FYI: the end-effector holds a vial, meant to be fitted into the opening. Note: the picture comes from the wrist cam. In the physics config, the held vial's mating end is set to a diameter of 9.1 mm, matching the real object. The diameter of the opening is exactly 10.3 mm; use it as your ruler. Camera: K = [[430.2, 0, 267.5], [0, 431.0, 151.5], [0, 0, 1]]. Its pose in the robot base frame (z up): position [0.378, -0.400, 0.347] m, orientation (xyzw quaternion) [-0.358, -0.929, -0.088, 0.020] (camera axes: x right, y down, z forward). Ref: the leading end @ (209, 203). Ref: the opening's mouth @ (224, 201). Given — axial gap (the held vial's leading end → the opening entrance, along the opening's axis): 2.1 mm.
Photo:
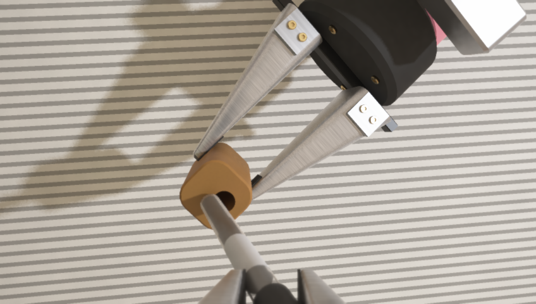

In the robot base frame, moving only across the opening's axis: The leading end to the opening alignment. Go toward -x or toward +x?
-x

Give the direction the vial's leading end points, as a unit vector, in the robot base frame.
[0.13, -0.19, -0.97]

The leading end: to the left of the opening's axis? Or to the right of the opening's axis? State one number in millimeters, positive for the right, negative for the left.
-6.2

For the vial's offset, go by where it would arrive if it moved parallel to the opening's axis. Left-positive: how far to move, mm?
-6.2 mm

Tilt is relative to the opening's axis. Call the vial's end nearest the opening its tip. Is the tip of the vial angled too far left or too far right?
Too far left

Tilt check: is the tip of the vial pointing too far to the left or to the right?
left

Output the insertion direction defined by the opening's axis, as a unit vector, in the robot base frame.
[-0.04, 0.00, -1.00]

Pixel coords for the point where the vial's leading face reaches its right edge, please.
(218, 203)

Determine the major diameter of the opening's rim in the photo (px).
22

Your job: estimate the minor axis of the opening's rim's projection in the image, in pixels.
21

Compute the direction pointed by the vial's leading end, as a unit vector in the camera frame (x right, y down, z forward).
[-0.32, -0.19, 0.93]

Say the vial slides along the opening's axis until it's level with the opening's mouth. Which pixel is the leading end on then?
(210, 201)

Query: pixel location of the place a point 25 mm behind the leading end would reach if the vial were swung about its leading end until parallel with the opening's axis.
(205, 221)

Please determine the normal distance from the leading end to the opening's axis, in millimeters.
6.3
